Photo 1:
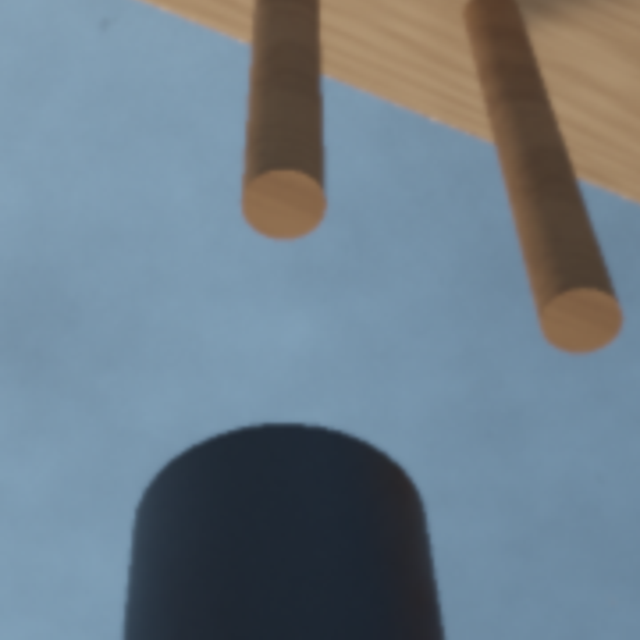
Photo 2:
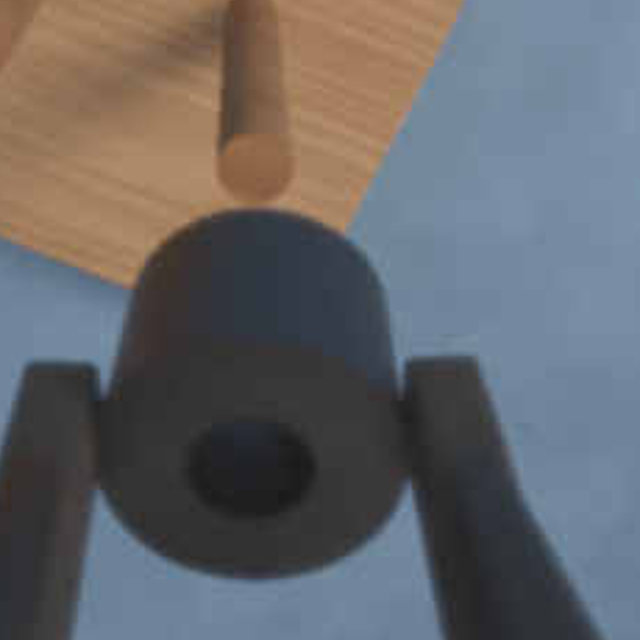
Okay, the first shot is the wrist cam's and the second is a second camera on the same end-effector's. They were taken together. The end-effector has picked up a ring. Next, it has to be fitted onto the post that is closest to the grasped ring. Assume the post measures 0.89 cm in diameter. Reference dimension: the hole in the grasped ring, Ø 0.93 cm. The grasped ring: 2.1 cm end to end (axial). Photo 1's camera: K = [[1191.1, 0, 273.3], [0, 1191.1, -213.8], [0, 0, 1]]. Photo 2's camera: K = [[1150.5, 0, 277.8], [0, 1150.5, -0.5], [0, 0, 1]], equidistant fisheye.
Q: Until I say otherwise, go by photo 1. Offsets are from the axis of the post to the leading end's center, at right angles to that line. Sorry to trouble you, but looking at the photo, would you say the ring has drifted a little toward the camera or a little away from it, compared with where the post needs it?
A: away
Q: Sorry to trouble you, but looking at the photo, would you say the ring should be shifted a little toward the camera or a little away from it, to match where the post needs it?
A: toward
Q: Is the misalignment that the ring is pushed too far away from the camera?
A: Yes
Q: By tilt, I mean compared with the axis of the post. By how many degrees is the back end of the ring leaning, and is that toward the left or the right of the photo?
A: 2°, toward the right.
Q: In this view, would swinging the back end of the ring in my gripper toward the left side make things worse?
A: No
